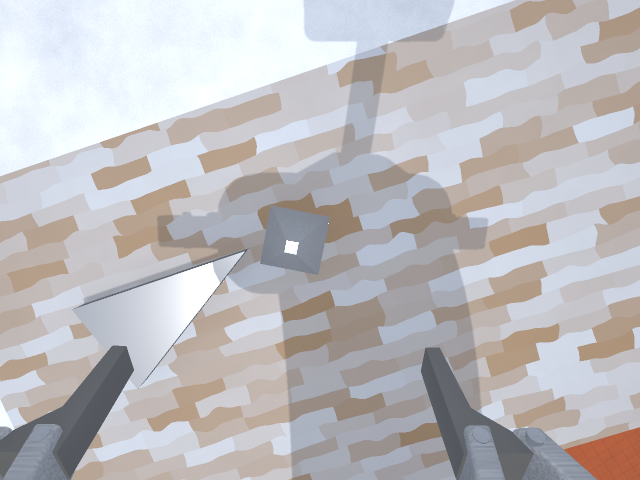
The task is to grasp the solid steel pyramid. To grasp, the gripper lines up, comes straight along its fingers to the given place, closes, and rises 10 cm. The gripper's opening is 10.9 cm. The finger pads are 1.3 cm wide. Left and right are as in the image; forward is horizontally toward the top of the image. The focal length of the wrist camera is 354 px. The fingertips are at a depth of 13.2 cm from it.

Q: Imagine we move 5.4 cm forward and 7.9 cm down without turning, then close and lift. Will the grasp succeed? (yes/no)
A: no

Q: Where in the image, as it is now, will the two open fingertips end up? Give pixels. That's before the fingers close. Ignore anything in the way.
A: (197, 204) and (386, 205)

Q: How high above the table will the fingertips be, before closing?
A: 3.1 cm
